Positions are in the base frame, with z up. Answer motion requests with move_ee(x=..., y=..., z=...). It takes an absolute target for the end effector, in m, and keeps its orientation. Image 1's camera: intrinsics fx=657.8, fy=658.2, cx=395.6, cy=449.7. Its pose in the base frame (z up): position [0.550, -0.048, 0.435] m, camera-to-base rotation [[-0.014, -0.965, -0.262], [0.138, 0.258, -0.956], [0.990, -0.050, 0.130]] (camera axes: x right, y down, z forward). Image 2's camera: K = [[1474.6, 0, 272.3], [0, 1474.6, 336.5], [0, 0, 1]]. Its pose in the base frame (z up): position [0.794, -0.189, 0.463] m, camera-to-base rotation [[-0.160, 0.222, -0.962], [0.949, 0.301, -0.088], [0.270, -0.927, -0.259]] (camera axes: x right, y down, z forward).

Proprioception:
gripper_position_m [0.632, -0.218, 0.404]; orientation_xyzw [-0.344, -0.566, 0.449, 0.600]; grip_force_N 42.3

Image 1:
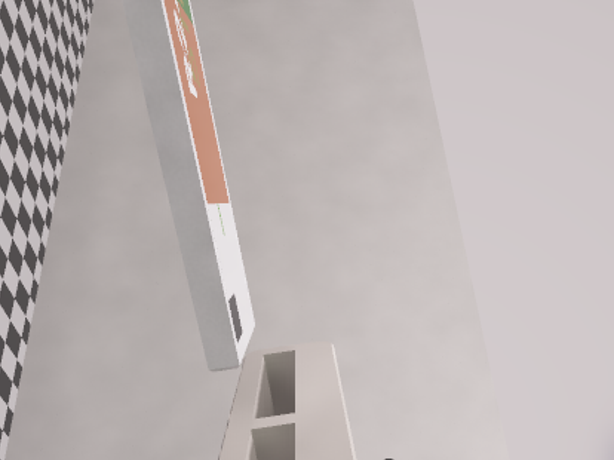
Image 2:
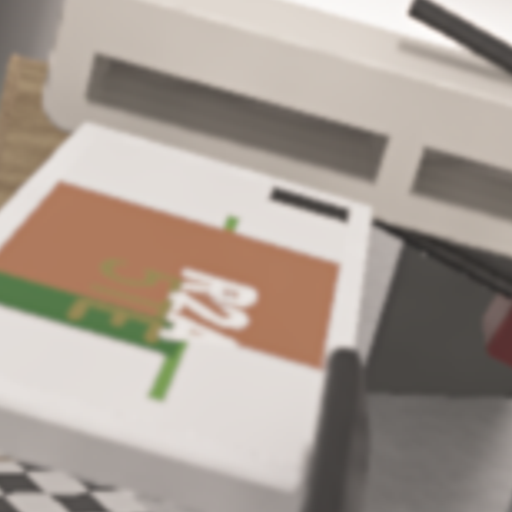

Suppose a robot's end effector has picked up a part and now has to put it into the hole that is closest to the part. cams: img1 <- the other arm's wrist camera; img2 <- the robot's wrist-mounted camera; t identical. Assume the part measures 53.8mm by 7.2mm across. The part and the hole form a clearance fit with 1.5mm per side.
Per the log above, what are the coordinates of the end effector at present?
[0.632, -0.218, 0.404]

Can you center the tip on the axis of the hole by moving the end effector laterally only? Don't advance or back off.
move_ee(x=0.633, y=-0.219, z=0.413)

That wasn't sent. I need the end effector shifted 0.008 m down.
move_ee(x=0.632, y=-0.218, z=0.396)

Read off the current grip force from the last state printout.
42.3 N
